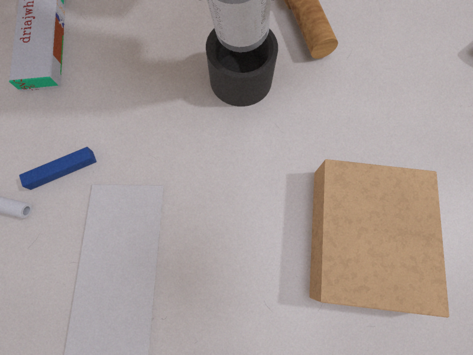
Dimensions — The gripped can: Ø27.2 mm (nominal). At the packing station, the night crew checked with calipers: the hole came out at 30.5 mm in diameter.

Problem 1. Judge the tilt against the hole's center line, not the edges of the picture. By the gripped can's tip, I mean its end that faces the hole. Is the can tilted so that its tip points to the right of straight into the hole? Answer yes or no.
yes

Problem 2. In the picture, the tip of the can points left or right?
right

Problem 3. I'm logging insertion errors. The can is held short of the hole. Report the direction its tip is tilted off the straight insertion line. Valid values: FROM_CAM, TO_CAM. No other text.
FROM_CAM
